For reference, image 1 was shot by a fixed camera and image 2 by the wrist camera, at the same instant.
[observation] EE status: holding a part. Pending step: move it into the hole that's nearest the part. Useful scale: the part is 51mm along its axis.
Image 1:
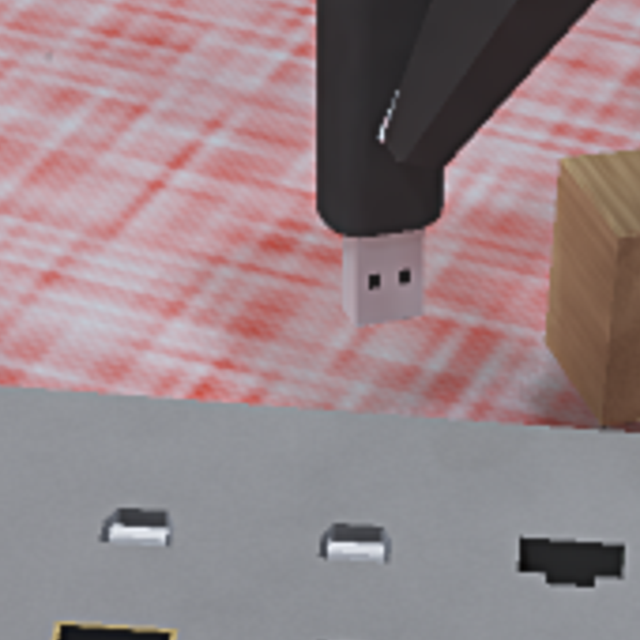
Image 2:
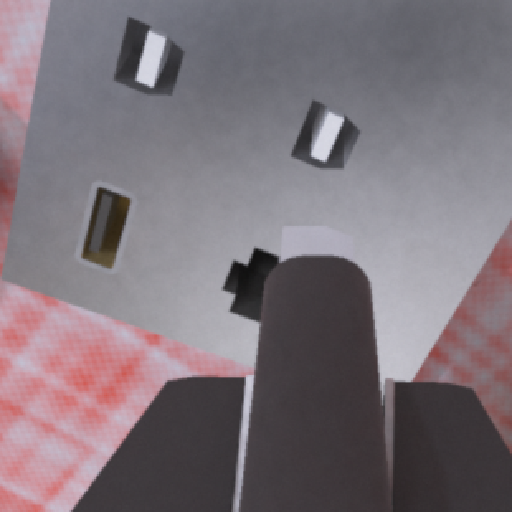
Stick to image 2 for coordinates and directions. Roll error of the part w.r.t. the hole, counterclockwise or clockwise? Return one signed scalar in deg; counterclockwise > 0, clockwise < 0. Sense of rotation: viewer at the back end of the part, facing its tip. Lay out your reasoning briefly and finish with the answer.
Across its tip, its midline runs from (284, 260) to (352, 260)
Matched to the hole, that would run from (286, 247) to (349, 272)
So it's rolled about 23° counterclockwise
=> 23

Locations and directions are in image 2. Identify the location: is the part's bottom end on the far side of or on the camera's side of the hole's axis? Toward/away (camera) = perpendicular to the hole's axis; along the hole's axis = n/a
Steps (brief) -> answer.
Image 2: tip at (318, 260), hole at (326, 139)
Image 1: tip at (378, 308), hole at (356, 542)
Let g be the gap along the axis, d the offset away from image 2's camera, and s the offset to the right in image 2
s ≈ -0.3 mm
In image 2 it looks 12.1 mm out along the axis: 0.36 g + 0.93 d = 12.1
In image 1 it looks 26.5 mm out along the axis: 0.84 g + 0.17 d + 0.52 s = 26.5
Solving: g = 31.6 mm, d = 0.8 mm
=> Far side

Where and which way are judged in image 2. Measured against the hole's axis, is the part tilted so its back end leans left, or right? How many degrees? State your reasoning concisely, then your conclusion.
Tip at (318, 260)
30 mm back along its center line: (317, 435)
If it were straight, that would be at (309, 445)
The difference has a component of 7.0 px right
At about 12.63 px/mm, that's 7.0 / 12.63 = 0.6 mm
Its back end leans asin(0.6 / 30) = 1° that way, so its tip points left
=> 1° right

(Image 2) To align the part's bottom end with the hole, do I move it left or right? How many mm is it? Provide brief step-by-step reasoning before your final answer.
Tip at (318, 260), hole at (326, 139)
Gap along the axis ≈ 31.7 mm
Pushed straight in, it lands at (324, 145)
Its miss has a component of 2.3 px left
Scale that way ≈ 7.37 px/mm
Offset = 2.3 / 7.37 = 0.3 mm
=> 0.3 mm right

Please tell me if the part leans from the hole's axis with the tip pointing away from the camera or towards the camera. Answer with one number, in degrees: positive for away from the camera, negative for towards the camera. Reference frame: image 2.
2

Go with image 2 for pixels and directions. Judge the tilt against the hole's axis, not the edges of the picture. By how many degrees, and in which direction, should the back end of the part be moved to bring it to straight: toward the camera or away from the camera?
2°, away from the camera
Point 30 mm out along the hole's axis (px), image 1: (369, 320)
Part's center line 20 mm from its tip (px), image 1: (380, 150)
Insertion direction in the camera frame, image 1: [-0.11, 0.87, 0.48]
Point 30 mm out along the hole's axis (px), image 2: (322, 245)
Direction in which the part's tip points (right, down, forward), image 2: [-0.03, -0.64, 0.77]
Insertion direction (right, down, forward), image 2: [0.00, -0.67, 0.74]
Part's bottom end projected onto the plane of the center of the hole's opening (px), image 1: (364, 543)

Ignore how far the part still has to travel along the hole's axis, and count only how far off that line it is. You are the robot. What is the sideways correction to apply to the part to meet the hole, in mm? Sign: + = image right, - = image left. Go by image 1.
-0.9 mm
